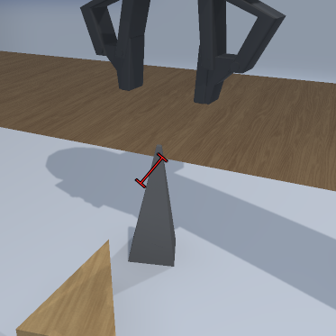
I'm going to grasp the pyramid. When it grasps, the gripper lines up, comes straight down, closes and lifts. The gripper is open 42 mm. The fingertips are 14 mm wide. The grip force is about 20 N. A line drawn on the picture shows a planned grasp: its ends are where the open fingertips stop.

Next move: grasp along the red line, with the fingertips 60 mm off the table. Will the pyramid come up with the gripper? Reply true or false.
true
